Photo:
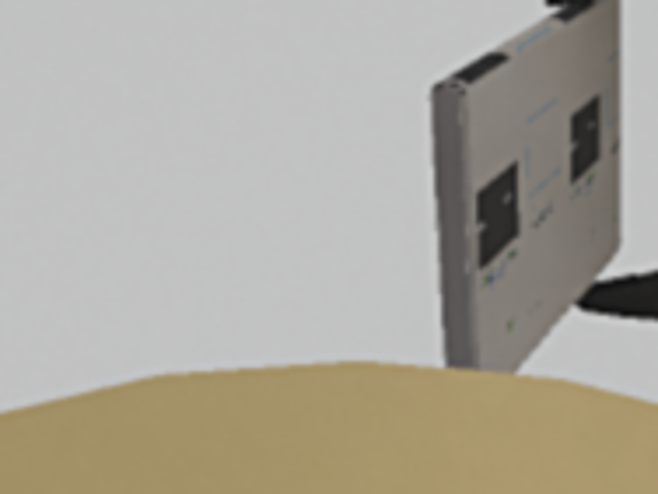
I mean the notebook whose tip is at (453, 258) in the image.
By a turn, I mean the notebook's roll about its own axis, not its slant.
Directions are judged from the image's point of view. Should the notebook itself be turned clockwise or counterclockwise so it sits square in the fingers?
counterclockwise
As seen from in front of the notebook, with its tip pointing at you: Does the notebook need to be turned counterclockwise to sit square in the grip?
yes
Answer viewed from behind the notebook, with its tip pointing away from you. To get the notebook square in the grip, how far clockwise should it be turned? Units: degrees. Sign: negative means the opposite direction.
4
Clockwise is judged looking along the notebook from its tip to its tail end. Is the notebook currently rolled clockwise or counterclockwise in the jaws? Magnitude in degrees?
4 degrees clockwise
